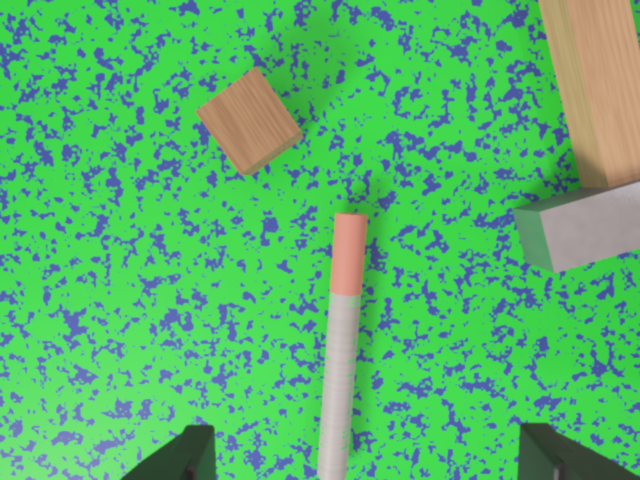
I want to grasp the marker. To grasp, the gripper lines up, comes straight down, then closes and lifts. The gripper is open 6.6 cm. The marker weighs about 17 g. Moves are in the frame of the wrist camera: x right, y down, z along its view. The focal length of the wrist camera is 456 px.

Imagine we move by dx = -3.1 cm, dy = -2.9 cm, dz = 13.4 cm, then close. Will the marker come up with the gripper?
No

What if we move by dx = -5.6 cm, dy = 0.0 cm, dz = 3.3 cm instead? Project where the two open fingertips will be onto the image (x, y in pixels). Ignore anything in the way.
[49, 402] and [275, 401]

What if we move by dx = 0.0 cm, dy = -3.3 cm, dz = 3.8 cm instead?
[244, 287] and [463, 286]

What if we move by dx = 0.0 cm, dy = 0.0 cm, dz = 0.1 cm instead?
[217, 455] and [515, 453]

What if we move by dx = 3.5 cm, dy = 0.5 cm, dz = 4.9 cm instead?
[356, 401] and [558, 400]

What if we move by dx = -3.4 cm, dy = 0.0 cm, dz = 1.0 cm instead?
[86, 436] and [359, 434]

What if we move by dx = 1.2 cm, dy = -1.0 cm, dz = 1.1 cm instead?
[277, 393] and [548, 391]

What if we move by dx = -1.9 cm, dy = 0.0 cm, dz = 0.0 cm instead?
[129, 456] and [430, 454]
